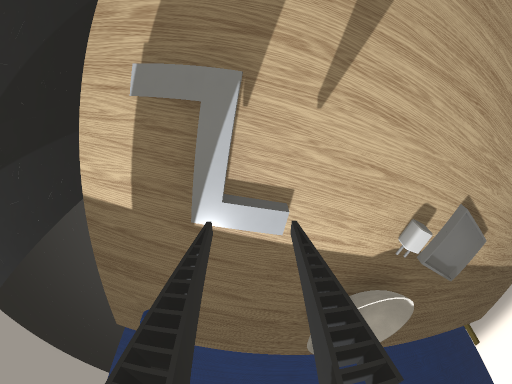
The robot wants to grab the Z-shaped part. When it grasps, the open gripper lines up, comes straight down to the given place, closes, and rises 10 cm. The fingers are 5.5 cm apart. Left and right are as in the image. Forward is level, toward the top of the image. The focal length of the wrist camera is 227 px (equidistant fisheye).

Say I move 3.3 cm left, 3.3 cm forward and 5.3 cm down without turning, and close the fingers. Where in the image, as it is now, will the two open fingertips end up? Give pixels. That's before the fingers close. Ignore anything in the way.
(180, 159) and (243, 157)

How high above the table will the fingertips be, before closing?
2.0 cm

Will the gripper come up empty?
Yes

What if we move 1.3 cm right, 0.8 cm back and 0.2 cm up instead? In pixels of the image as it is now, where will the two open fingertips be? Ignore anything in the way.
(231, 238) and (308, 236)

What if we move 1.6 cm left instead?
(189, 227) and (267, 227)

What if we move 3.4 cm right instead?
(261, 227) and (336, 225)

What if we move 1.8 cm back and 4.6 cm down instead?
(221, 213) and (281, 213)

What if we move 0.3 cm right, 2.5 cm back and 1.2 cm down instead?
(221, 244) and (290, 243)
